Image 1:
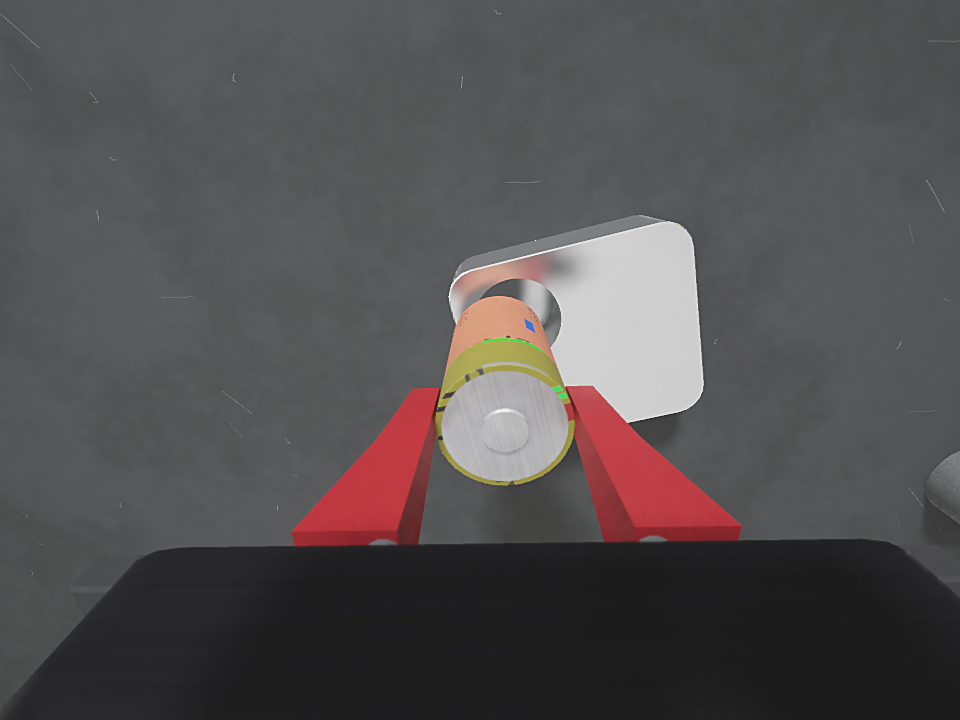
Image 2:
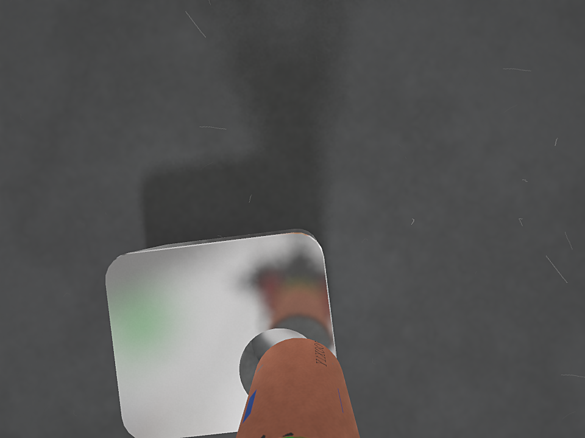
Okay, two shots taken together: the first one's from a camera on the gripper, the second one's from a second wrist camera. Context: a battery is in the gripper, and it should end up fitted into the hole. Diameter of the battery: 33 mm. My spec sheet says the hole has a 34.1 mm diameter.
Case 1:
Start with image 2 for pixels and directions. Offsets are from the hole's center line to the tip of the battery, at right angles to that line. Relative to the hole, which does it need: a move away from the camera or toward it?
away
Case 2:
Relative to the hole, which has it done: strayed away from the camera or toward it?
toward
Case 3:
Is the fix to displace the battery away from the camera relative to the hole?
Yes
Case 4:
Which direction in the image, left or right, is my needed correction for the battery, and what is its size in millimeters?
Left, 7.5 mm
